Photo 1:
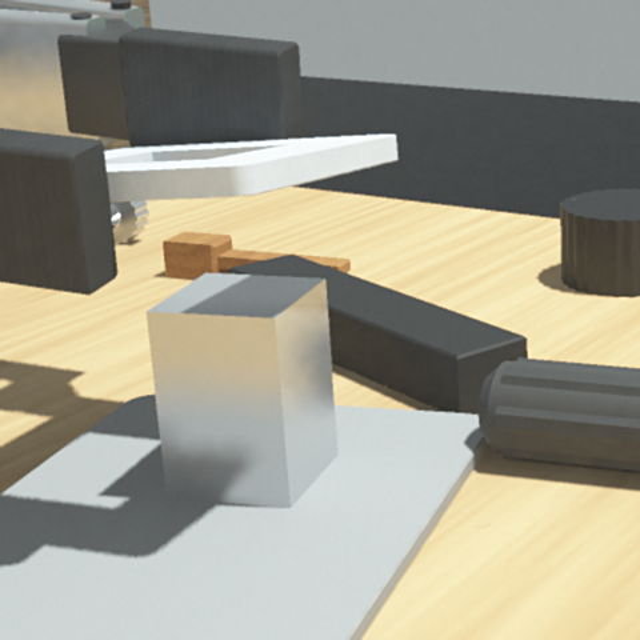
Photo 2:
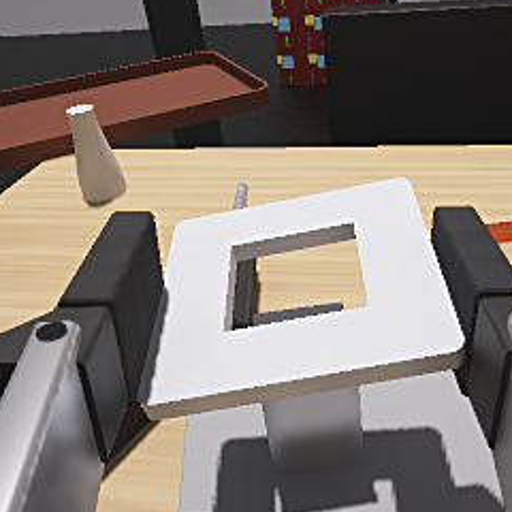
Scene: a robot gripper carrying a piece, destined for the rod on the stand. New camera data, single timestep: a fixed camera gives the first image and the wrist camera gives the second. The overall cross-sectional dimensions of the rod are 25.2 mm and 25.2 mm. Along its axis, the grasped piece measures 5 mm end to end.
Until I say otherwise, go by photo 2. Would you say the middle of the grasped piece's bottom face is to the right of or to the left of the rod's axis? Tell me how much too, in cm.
0.05 cm right
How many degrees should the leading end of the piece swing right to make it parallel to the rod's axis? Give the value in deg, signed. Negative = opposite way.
-7
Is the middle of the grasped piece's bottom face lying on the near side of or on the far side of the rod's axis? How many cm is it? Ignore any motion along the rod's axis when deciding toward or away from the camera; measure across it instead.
0.93 cm to the near side
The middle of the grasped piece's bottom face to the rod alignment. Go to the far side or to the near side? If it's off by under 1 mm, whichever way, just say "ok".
far side
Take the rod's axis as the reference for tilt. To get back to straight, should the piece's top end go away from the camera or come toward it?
Away
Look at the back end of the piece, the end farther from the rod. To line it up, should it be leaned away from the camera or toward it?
Away
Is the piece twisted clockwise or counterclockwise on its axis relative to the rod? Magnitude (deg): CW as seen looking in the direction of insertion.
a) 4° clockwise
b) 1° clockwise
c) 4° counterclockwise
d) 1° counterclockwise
a
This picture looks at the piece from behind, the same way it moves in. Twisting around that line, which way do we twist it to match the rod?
Counterclockwise.
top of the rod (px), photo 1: [238, 294]
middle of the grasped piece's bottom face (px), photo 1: [181, 182]
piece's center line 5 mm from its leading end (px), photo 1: [178, 155]
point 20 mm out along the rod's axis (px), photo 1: [229, 191]
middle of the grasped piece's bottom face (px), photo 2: [298, 289]
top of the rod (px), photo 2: [302, 336]
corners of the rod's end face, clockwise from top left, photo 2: [252, 314], [342, 301], [357, 361], [255, 376]
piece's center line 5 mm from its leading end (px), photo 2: [293, 273]
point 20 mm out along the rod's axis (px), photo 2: [293, 273]
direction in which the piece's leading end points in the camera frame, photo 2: [0.19, 0.76, 0.63]
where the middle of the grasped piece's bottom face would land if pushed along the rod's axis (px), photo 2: [307, 359]
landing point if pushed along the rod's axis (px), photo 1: [192, 292]
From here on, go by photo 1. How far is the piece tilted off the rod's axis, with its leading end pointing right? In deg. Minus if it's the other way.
1
